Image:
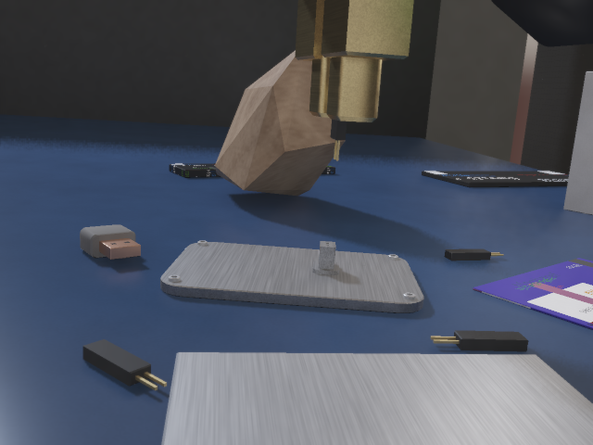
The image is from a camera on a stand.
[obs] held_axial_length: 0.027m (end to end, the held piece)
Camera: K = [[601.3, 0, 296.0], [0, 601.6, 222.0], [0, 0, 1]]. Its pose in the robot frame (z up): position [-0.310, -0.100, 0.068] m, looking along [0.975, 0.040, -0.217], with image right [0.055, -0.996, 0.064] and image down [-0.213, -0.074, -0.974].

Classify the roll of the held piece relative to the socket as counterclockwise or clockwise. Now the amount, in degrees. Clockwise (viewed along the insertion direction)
Unclear from this view: somewhere between 2° counterclockwise and 53° counterclockwise. I'd look again from closer, or from another side.
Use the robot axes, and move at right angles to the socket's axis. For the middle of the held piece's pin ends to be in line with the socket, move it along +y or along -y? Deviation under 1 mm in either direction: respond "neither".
neither
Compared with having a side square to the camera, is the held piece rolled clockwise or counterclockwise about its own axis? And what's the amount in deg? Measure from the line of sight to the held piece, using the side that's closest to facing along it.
Can't tell exactly from this view: somewhere between 5° clockwise and 46° counterclockwise. I'd look again from closer, or from another side.
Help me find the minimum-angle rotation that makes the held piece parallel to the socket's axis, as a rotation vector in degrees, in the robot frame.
[-1, 2, 0]
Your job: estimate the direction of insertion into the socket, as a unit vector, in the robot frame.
[0.00, 0.00, -1.00]
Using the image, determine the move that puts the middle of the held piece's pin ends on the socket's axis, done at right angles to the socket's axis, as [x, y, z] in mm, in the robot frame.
[0.0, 0.5, 0.0]
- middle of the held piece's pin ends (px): x=335, y=159
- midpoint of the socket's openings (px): x=327, y=244
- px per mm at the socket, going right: 2.7
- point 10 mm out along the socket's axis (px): x=329, y=217
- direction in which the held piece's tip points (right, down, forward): [-0.07, 0.96, 0.26]
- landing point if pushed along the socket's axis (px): x=329, y=244
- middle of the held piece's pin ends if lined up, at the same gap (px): x=334, y=159
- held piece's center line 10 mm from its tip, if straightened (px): x=338, y=131
